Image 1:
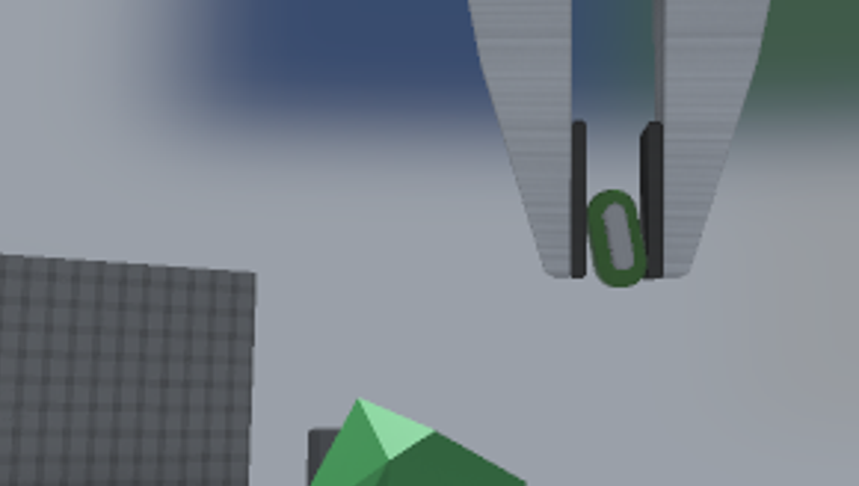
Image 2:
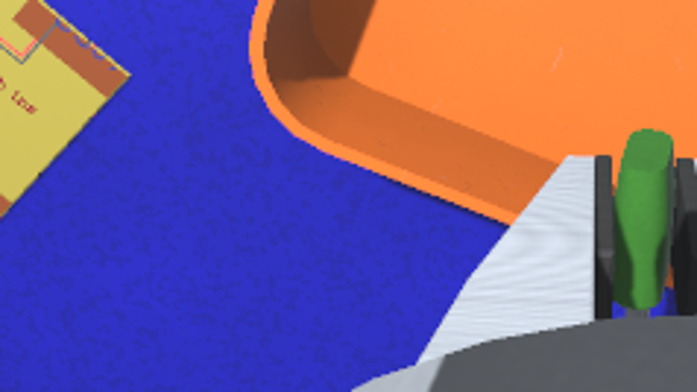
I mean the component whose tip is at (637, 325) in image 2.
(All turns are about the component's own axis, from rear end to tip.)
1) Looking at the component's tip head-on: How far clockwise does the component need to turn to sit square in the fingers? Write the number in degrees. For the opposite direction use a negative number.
11
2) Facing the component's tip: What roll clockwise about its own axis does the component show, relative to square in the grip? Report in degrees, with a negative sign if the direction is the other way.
-11
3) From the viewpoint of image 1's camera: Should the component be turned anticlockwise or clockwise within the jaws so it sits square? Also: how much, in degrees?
11° clockwise
